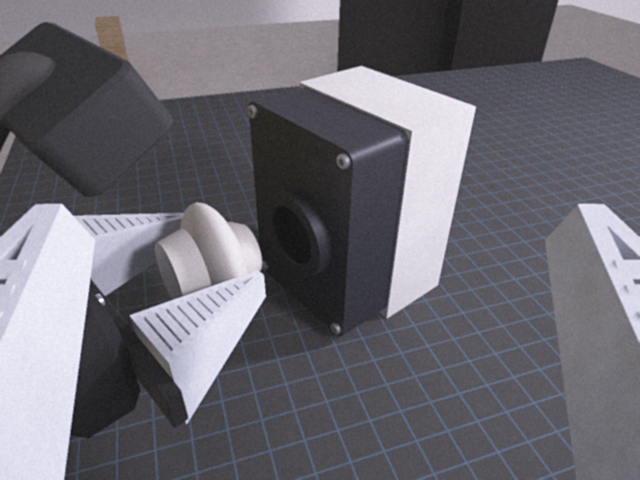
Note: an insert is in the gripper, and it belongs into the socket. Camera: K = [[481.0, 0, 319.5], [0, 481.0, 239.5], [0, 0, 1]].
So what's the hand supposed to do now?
Tilt the insert's back end 4° down in the image and 3° closer to the camera, pivoting on its leading end. Shift the insert 3.2 mm down in the image and 7.9 mm farther from the camera. Then guide it straight in.
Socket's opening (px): (290, 236)
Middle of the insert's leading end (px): (249, 248)
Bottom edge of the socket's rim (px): (303, 264)
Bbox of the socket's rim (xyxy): [272, 207, 310, 264]
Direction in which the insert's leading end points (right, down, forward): [0.82, -0.32, 0.48]
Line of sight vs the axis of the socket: 62°
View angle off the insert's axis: 70°
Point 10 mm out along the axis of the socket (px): (275, 243)
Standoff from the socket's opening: 28.1 mm
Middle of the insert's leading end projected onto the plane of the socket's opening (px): (294, 227)
